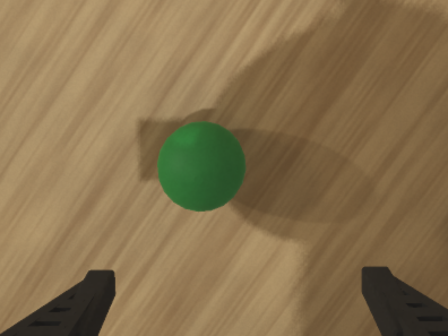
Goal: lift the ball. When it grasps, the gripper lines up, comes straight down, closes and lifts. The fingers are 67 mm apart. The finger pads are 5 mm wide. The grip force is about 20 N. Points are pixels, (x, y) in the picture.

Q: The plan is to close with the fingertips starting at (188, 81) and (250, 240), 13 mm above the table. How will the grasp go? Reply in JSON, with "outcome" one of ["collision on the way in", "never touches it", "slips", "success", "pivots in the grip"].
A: {"outcome": "success"}
